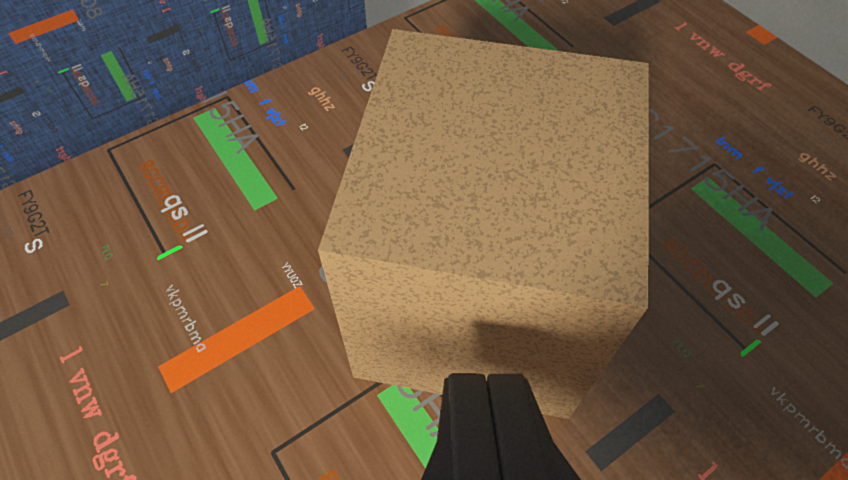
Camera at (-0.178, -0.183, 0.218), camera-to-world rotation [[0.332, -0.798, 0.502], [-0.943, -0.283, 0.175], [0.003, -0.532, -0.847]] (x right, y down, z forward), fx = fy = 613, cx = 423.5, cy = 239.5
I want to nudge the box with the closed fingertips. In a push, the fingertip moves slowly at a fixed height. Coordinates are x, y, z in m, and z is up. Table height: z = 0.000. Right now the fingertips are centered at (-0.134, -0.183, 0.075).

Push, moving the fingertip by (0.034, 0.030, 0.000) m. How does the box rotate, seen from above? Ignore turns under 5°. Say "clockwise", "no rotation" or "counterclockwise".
clockwise

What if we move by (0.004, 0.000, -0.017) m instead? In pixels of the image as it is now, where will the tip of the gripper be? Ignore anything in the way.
(482, 422)

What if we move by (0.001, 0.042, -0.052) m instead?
(343, 417)
